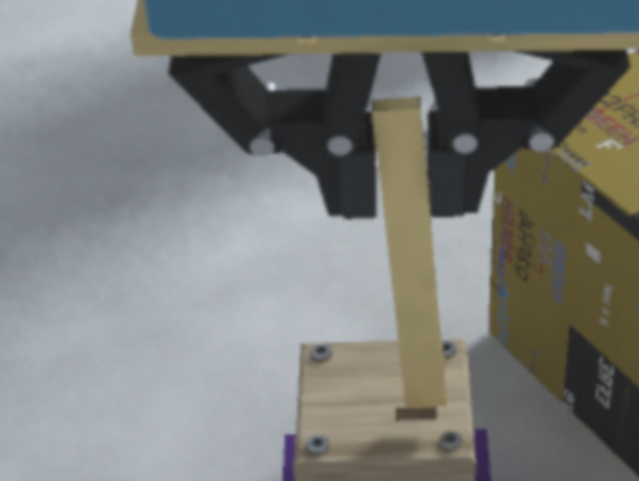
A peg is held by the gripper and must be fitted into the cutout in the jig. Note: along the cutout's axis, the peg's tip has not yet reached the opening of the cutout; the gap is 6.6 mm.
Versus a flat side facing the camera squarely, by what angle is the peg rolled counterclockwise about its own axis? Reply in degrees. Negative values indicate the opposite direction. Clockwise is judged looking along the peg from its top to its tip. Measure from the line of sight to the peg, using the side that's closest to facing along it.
-2
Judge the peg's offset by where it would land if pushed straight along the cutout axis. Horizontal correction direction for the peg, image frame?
left
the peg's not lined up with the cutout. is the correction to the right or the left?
to the left
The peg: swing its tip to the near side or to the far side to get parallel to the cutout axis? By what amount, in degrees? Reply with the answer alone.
0°
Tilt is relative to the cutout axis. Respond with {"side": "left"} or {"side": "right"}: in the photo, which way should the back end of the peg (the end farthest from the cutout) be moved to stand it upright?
{"side": "right"}
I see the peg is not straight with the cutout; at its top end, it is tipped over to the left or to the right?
It is tipped to the left.
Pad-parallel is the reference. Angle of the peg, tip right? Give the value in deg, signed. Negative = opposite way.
4
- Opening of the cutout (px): (416, 413)
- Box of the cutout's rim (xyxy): [395, 406, 437, 420]
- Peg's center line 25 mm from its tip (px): (418, 327)
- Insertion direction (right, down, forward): [-0.02, 0.77, 0.63]
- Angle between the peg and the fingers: 4°
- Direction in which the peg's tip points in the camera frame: [0.04, 0.77, 0.64]
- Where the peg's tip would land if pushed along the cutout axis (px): (426, 420)
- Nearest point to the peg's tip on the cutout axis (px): (416, 394)
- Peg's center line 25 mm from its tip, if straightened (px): (426, 326)
